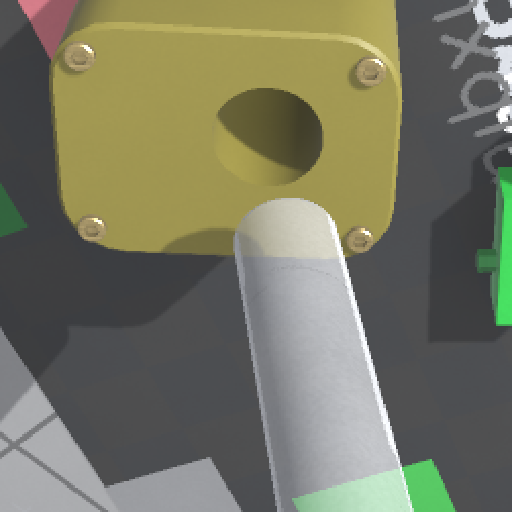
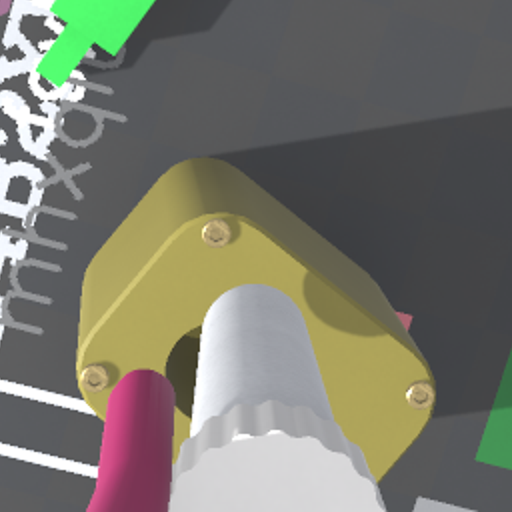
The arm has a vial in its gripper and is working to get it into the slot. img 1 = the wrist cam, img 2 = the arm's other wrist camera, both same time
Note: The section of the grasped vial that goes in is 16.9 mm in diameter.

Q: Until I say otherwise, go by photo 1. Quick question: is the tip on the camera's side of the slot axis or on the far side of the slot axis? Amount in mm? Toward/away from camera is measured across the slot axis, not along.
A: far side, 11.3 mm

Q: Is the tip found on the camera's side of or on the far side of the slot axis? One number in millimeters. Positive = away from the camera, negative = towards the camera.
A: +11.3

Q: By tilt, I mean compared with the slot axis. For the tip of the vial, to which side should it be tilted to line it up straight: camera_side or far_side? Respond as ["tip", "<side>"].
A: ["tip", "far_side"]

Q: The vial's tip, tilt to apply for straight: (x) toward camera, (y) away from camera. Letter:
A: y
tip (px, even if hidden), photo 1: [284, 236]
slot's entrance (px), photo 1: [267, 137]
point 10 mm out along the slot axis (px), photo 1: [264, 168]
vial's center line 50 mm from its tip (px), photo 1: [333, 459]
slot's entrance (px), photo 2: [218, 373]
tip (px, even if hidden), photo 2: [254, 335]
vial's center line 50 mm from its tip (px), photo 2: [261, 419]
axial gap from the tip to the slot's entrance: 11.9 mm
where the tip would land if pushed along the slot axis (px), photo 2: [246, 310]
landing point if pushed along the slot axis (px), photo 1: [287, 198]
